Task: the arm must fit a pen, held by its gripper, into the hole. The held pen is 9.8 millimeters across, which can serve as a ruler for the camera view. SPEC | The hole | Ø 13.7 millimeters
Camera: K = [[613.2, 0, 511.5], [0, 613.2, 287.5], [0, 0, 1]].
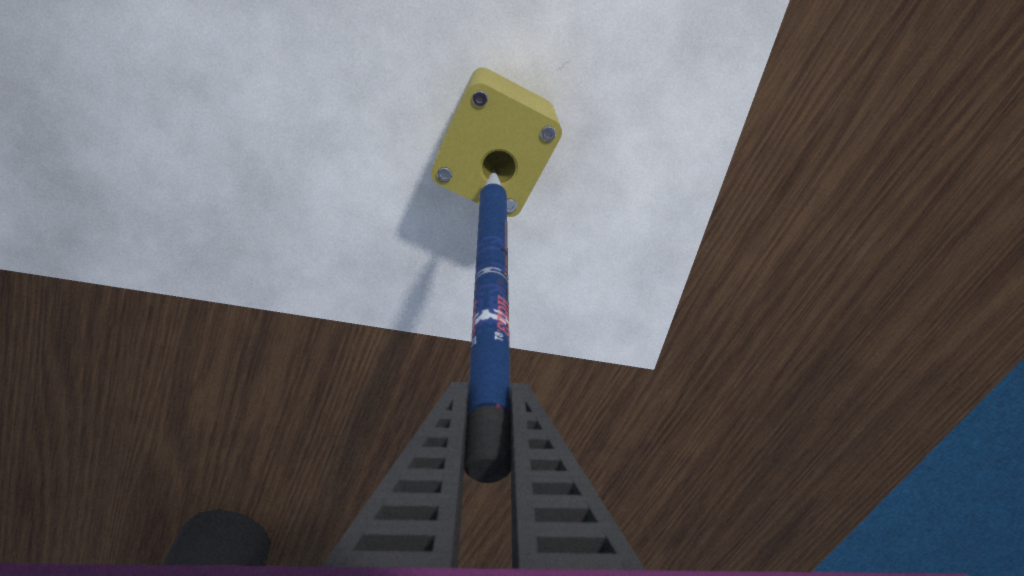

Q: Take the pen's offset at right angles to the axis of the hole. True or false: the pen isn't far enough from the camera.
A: True
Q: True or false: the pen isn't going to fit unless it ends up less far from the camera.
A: False
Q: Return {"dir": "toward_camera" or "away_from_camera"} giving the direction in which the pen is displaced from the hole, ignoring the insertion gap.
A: {"dir": "toward_camera"}
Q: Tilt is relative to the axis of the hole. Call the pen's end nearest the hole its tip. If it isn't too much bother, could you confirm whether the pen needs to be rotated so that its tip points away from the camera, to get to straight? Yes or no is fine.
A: Yes
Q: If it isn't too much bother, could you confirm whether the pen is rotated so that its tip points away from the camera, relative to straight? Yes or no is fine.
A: No
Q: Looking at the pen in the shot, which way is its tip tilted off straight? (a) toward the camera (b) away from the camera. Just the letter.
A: a
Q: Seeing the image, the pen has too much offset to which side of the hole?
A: The left
